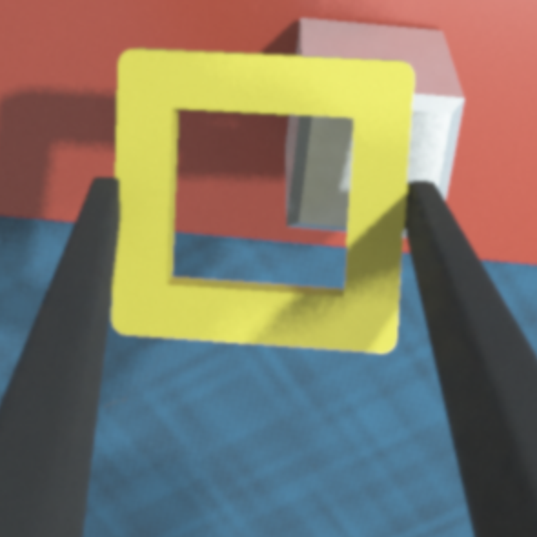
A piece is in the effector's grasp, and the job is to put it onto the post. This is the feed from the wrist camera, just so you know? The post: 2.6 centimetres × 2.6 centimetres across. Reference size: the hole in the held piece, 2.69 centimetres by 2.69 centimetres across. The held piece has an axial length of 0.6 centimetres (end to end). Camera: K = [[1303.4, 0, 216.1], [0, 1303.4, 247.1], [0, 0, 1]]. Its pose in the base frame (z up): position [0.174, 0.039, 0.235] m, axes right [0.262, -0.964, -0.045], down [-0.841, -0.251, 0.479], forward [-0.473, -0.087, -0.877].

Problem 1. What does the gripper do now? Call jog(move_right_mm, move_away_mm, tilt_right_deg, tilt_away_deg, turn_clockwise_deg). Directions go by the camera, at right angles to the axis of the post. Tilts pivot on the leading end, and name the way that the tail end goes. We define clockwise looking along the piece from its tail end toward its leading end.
jog(17.8, 3.6, 3, 18, 4)
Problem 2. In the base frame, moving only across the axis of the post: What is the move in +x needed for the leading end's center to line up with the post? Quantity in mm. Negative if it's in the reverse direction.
+2.8
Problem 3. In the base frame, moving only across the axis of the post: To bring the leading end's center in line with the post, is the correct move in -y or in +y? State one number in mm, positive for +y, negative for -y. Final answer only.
-17.9
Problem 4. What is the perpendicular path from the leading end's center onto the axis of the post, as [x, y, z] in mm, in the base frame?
[2.8, -17.9, 0.0]
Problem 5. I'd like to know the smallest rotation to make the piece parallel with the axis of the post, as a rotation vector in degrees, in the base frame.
[9, -16, 0]
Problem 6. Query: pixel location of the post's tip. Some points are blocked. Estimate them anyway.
x=373, y=169
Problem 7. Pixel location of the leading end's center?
x=261, y=197
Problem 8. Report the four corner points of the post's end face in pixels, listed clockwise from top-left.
x=314, y=101, x=451, y=113, x=429, y=234, x=299, y=222
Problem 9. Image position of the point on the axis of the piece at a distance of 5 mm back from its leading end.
x=258, y=202
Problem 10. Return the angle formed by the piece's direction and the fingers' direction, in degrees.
19°
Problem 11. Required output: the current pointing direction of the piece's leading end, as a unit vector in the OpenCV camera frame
[0.12, -0.19, 0.97]
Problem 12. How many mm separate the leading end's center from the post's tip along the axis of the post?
15.0 mm
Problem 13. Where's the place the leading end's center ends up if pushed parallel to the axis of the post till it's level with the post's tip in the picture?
x=263, y=156
